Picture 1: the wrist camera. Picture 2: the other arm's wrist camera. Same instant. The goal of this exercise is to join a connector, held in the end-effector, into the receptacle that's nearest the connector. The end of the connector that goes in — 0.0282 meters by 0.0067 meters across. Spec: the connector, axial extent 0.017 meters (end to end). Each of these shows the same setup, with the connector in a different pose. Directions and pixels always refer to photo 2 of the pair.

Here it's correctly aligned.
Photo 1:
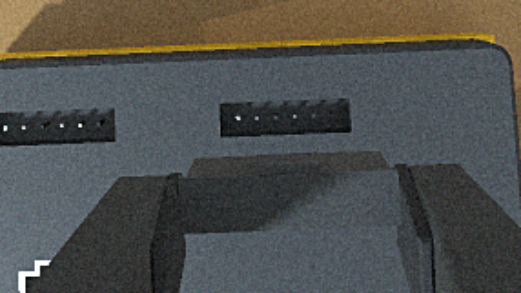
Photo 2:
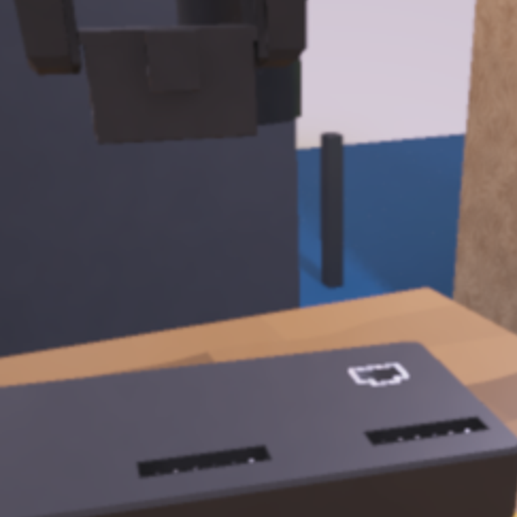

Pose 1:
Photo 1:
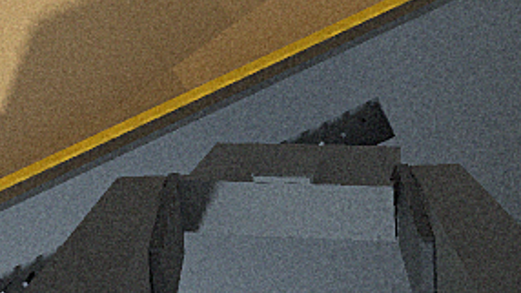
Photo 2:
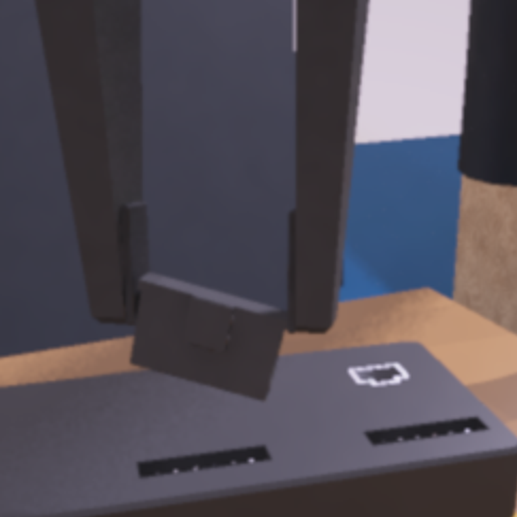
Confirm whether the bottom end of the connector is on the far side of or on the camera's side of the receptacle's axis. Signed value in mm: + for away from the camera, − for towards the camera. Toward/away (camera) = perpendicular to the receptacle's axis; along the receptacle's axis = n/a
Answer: -2.5

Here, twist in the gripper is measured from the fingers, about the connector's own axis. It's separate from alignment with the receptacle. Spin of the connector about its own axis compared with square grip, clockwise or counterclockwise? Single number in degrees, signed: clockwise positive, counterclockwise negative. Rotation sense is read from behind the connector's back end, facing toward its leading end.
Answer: -1

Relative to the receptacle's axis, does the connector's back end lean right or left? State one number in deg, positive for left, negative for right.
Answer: -15
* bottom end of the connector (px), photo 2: (200, 378)

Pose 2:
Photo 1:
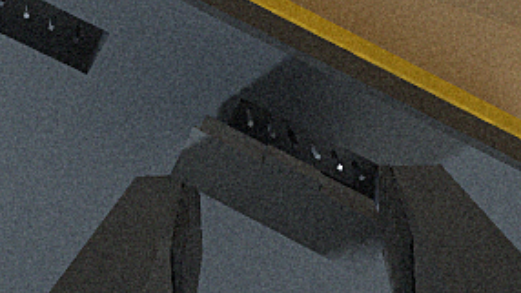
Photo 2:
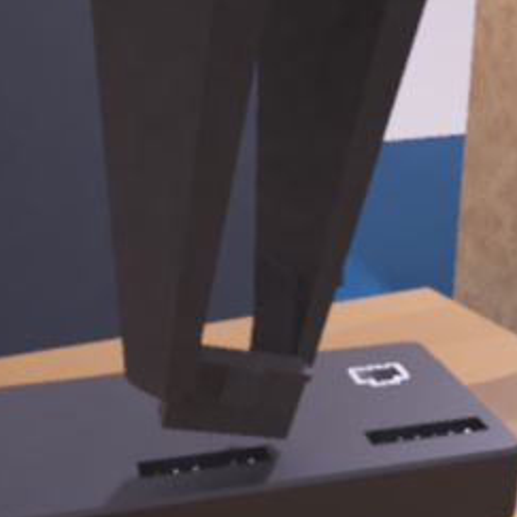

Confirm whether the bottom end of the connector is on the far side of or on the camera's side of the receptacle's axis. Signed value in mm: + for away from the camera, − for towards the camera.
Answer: +3.6

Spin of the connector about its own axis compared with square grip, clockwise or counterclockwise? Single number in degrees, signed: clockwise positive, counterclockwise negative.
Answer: +29

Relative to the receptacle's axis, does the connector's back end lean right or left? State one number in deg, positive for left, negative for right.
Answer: -17
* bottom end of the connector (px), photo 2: (222, 426)
